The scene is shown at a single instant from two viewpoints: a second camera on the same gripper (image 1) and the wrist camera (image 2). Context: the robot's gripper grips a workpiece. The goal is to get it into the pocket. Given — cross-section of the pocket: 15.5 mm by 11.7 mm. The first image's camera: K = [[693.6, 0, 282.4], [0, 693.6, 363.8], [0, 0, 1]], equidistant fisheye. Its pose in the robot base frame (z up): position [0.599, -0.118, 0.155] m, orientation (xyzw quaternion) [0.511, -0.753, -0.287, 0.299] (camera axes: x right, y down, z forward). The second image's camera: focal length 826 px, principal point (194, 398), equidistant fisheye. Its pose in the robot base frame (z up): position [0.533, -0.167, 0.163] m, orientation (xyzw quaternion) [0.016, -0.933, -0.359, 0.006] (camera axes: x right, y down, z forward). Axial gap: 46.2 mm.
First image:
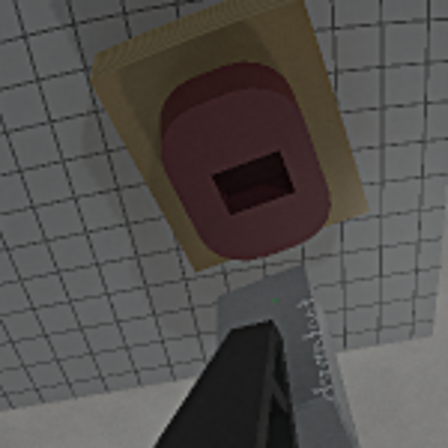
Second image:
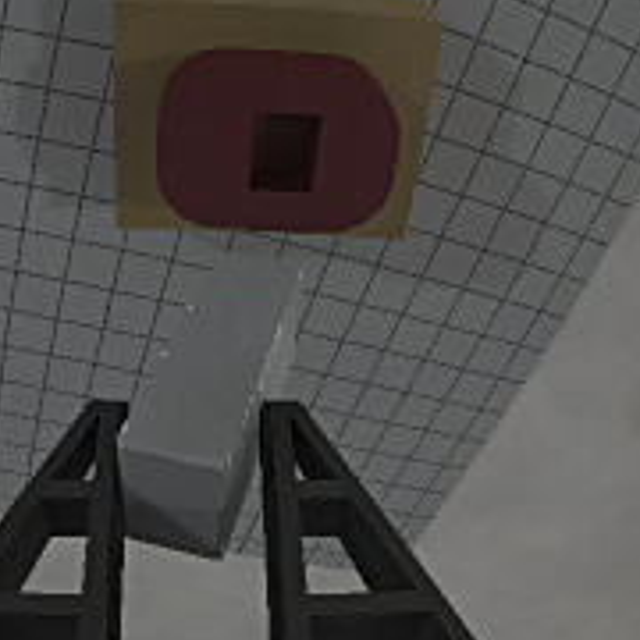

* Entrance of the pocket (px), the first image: (254, 183)
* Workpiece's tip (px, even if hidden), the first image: (272, 306)
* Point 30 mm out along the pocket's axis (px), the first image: (274, 272)
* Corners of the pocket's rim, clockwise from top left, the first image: (210, 175), (279, 150), (295, 192), (230, 215)
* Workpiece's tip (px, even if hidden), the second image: (258, 304)
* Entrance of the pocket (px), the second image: (284, 153)
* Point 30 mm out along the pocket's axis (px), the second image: (303, 239)
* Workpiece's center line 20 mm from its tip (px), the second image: (216, 401)
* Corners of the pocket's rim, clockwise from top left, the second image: (254, 111), (321, 115), (312, 193), (248, 190)
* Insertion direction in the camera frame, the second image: [0.00, -0.67, 0.74]
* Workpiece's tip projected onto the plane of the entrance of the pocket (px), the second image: (241, 153)
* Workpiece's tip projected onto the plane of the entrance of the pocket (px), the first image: (240, 157)

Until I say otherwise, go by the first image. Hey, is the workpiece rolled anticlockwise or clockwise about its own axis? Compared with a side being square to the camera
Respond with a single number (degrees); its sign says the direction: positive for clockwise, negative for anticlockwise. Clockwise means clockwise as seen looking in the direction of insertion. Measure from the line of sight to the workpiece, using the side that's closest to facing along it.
-16

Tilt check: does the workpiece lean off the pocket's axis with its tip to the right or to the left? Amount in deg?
Right, 2 degrees

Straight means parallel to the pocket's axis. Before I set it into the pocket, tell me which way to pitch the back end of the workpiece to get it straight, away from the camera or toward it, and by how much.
Away from the camera by 17°

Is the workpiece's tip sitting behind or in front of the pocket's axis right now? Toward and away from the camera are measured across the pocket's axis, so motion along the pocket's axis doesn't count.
In front

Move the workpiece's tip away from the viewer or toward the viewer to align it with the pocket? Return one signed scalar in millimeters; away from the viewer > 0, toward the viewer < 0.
+7.4

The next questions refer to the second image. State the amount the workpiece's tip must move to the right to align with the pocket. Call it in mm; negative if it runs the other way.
+7.4
